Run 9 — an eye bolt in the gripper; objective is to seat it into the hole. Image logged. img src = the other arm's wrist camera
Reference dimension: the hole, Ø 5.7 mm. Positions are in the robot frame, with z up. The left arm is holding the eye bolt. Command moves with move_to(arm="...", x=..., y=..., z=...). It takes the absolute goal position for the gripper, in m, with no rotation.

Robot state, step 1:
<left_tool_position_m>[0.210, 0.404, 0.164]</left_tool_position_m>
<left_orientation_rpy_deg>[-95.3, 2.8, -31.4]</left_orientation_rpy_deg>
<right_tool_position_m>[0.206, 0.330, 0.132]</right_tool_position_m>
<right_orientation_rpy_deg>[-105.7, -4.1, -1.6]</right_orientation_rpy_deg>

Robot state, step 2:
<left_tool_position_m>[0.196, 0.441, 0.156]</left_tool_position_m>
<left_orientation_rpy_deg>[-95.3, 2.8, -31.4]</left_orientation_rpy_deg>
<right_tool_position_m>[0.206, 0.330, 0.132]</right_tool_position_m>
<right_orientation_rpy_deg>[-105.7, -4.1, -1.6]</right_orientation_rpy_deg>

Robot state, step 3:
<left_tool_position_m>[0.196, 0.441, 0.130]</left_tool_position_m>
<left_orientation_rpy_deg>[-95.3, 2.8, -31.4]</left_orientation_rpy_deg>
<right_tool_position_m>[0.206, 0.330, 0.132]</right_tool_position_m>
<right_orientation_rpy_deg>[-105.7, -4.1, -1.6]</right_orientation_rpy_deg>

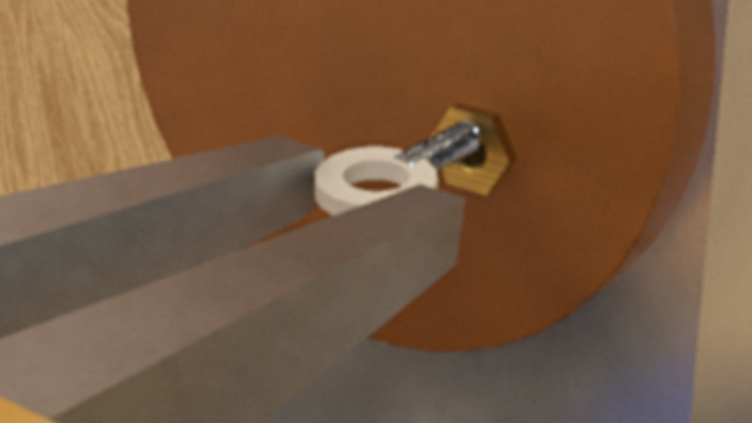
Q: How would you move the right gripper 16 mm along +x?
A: move_to(arm="right", x=0.222, y=0.330, z=0.132)
